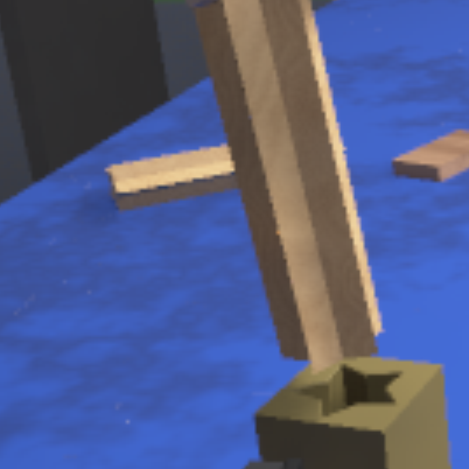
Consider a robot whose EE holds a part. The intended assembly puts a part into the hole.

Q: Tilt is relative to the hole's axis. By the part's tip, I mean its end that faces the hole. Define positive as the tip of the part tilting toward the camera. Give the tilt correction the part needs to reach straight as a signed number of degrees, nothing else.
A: -3
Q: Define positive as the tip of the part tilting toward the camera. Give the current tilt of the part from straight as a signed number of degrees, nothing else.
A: 3
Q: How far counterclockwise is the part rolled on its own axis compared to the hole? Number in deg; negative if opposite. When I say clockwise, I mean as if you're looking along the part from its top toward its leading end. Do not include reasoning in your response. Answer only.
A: 4
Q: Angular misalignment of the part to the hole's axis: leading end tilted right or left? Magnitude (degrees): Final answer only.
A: 6 deg right
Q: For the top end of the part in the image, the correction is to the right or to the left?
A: right
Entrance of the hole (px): (351, 388)
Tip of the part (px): (336, 349)
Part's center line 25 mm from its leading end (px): (303, 209)
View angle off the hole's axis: 64 deg
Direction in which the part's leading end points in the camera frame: [0.16, 0.92, 0.36]
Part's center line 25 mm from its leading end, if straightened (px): (320, 209)
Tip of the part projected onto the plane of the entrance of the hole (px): (341, 392)
